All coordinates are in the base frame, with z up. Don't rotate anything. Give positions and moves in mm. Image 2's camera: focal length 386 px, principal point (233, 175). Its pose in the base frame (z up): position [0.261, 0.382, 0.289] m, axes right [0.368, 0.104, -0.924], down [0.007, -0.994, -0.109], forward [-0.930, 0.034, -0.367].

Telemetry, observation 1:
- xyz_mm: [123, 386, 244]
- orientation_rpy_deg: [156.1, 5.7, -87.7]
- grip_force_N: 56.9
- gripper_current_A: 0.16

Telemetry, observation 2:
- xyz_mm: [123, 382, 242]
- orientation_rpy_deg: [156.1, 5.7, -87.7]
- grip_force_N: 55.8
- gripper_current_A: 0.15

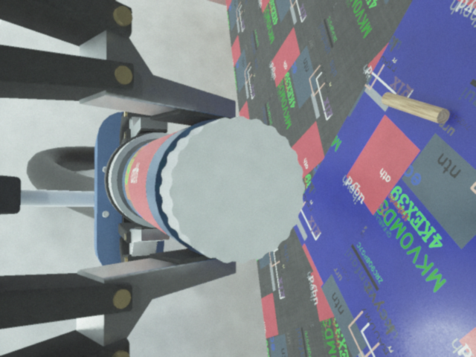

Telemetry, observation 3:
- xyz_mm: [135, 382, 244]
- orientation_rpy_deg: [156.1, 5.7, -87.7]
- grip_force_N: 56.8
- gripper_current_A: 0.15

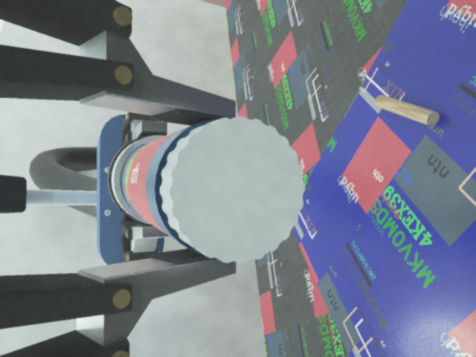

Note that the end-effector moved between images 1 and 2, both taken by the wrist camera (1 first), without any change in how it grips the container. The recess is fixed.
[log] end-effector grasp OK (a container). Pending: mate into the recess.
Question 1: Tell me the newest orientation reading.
[156.1, 5.7, -87.7]

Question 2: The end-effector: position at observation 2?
[123, 382, 242]

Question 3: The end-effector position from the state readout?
[135, 382, 244]
